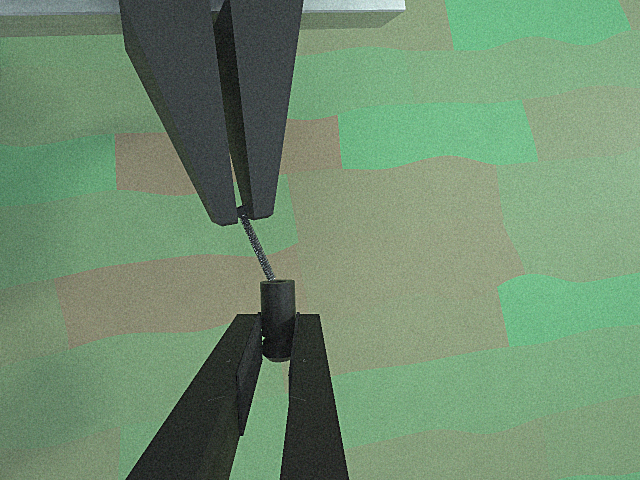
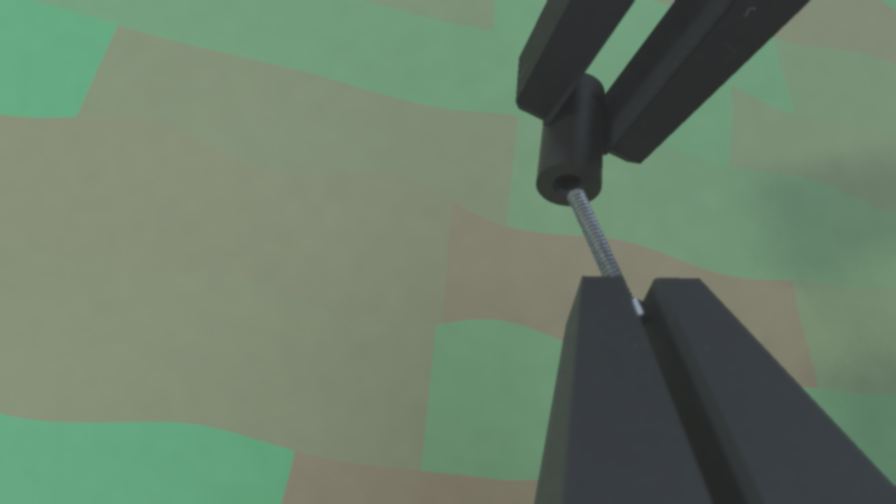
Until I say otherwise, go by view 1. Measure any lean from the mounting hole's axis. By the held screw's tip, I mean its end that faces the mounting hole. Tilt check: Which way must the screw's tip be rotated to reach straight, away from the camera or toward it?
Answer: The tip must be rotated 7° toward the camera.
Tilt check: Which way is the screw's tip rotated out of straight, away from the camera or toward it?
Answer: The tip is rotated 7° away from the camera.
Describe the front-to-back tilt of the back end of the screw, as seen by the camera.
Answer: Leaning toward the camera
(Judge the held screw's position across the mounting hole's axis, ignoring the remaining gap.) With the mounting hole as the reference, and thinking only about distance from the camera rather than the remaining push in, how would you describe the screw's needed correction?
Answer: Closer to the camera
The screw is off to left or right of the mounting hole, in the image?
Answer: Left
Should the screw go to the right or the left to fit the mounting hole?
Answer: It should go to the right.
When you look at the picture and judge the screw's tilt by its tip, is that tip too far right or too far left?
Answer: The tip is too far right.
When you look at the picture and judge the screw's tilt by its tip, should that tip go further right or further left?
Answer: The tip should go further left.
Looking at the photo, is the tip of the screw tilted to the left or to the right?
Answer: To the right.
